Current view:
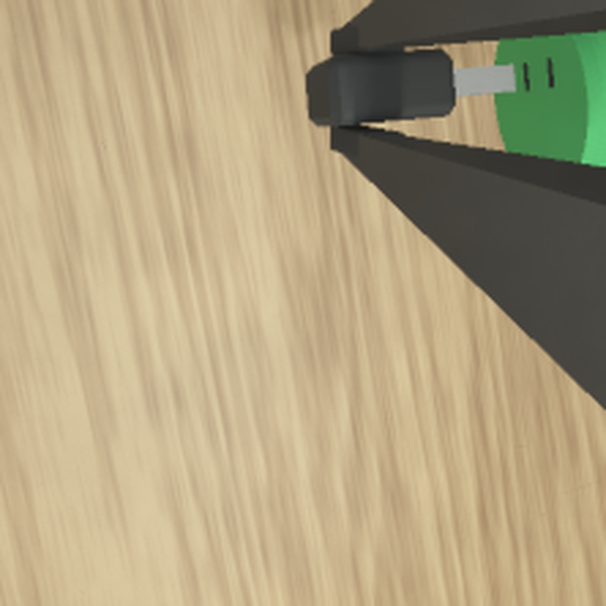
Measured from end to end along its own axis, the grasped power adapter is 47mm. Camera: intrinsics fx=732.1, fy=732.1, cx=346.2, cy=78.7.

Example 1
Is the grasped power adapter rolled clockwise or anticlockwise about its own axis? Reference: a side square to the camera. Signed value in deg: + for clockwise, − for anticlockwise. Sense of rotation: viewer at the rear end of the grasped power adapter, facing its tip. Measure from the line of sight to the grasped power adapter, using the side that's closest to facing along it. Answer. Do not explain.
-2
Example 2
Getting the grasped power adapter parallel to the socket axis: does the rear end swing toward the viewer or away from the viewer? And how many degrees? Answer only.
0°
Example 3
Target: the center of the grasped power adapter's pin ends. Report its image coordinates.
(502, 79)
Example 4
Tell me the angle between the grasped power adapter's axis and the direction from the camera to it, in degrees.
65
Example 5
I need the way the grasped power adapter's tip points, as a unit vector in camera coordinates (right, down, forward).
[0.97, -0.07, 0.23]
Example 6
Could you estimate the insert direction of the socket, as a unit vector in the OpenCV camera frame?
[0.97, -0.07, 0.23]
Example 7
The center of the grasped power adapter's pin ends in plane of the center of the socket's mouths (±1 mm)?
no
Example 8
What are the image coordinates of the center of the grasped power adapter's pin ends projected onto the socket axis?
(502, 77)
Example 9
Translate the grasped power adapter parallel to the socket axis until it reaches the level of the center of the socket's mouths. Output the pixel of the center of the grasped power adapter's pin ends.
(538, 76)
